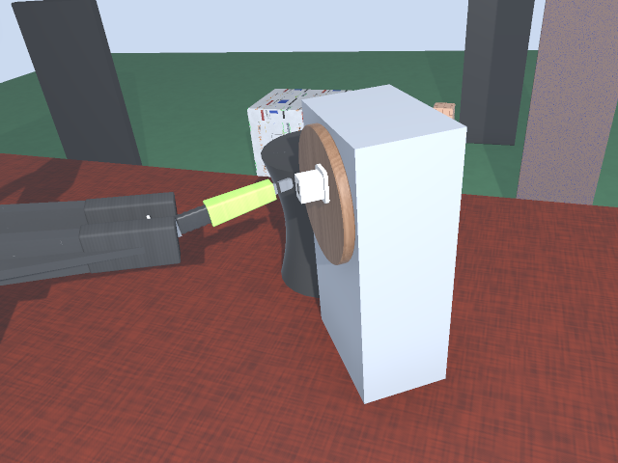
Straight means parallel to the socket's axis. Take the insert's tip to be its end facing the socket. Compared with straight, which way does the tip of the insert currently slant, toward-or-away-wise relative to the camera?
Away from the camera
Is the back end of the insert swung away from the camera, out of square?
No
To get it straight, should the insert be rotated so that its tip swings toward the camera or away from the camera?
Toward the camera
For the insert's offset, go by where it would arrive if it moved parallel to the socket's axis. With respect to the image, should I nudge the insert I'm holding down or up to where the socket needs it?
down
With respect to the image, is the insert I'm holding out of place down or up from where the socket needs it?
up
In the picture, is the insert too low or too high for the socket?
It's too high in the picture.
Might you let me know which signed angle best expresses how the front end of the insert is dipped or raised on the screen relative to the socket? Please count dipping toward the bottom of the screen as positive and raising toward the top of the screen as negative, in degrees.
-9°
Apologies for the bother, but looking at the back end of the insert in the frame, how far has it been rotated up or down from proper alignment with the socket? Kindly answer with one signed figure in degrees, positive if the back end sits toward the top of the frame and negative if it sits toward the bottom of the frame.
-9°
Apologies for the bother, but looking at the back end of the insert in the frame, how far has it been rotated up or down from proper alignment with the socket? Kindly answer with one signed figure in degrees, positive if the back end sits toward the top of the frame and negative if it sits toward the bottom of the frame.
-9°
